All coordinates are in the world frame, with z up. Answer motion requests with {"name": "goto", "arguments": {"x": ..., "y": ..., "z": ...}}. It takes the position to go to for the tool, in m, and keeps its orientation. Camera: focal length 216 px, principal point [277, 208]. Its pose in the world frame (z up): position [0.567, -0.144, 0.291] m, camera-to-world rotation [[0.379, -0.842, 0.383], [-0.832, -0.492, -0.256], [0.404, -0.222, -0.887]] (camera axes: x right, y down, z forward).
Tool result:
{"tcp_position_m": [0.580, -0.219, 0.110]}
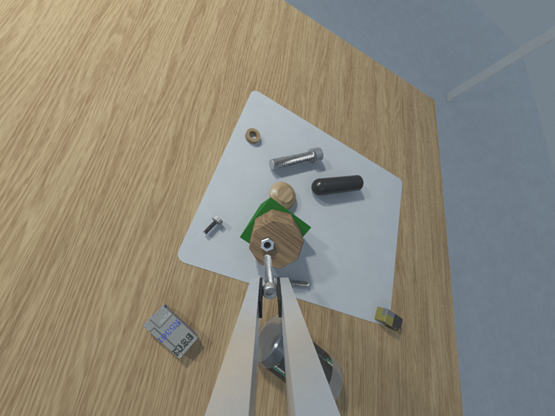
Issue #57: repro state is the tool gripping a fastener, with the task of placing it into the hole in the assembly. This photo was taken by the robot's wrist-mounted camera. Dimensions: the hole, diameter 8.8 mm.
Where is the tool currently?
[0.580, -0.219, 0.110]
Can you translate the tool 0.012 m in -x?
{"name": "goto", "arguments": {"x": 0.568, "y": -0.219, "z": 0.110}}
